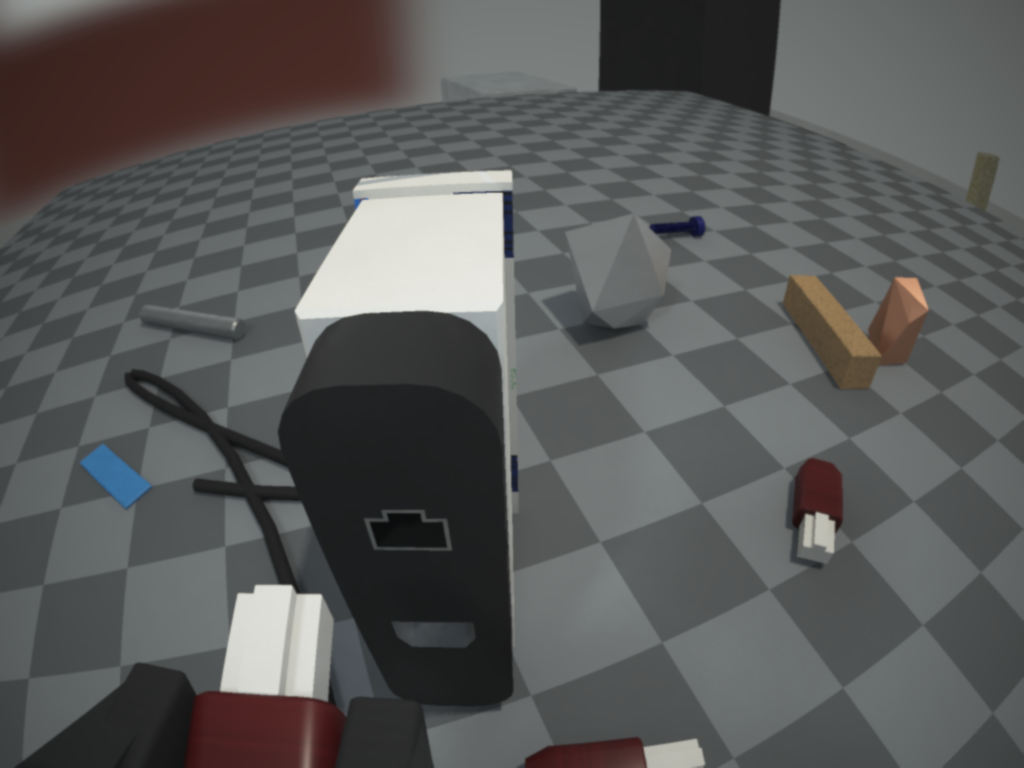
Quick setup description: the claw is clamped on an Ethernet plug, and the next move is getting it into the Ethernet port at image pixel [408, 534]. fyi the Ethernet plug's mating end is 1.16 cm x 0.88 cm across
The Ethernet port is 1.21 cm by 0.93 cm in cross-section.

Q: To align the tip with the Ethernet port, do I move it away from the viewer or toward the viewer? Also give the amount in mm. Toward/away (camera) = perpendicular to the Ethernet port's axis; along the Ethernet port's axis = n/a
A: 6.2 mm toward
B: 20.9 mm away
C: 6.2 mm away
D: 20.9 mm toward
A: C
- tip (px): (286, 605)
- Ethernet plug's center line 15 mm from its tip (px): (273, 710)
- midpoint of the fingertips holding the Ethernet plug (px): (282, 725)
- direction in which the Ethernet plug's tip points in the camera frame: [-0.10, -0.62, 0.78]
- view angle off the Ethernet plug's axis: 62.0°
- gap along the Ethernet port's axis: 20.9 mm
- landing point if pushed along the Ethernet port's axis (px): (318, 490)
